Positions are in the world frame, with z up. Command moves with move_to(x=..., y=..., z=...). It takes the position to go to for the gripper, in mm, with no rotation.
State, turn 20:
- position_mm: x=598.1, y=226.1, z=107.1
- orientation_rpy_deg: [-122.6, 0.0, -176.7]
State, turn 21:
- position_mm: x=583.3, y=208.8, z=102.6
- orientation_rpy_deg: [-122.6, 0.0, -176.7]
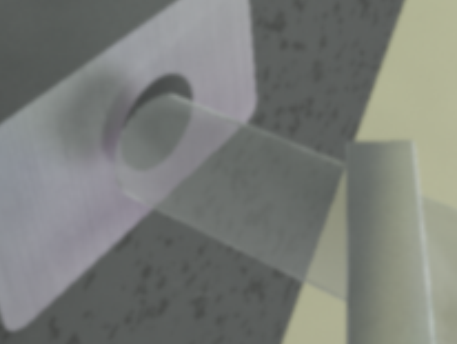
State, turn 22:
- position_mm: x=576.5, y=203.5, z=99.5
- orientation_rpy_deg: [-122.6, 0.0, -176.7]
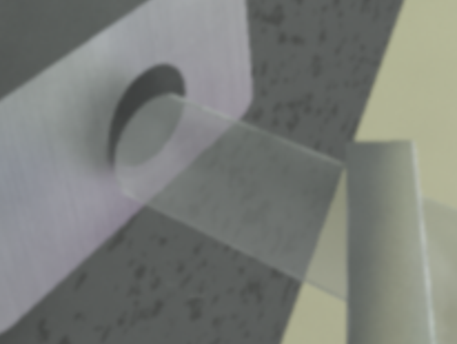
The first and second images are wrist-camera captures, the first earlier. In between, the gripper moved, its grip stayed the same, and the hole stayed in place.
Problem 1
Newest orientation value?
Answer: [-122.6, 0.0, -176.7]
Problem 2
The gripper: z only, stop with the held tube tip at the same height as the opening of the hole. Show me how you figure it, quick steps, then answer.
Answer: Now at x=576.5, y=203.5, z=99.5
Move by x=0.0, y=0.0, z=-3.9
x: 576.5 + 0.0 = 576.5
y: 203.5 + 0.0 = 203.5
z: 99.5 - 3.9 = 95.6
=> move_to(x=576.5, y=203.5, z=95.6)
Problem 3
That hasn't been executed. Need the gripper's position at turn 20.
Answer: x=598.1, y=226.1, z=107.1
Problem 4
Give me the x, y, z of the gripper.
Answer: x=576.5, y=203.5, z=99.5
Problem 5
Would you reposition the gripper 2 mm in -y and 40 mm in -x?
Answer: move_to(x=536.5, y=201.5, z=99.5)
